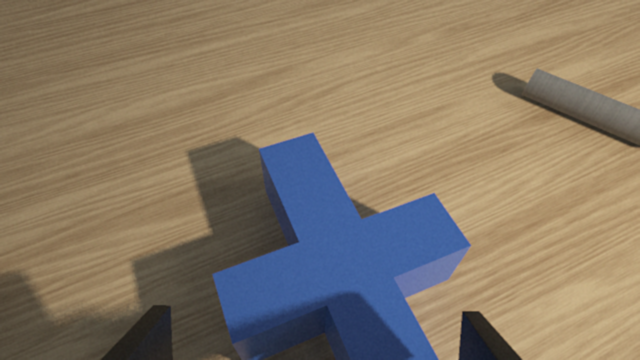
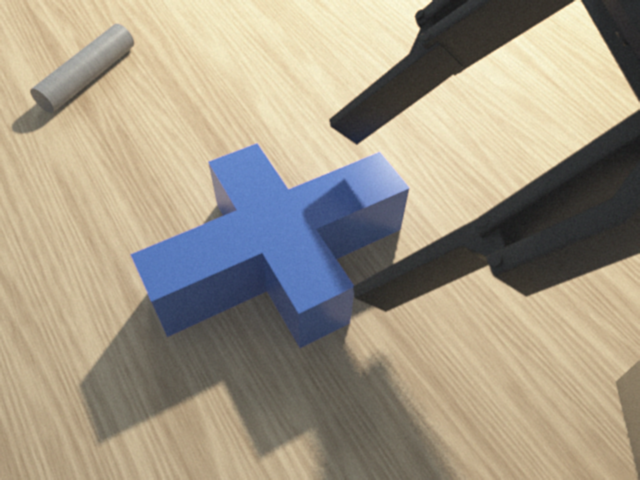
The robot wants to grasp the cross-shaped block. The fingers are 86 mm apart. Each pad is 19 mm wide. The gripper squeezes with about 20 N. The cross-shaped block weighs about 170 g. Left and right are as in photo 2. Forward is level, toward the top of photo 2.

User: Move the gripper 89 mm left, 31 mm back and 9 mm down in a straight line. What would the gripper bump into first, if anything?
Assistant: Nothing
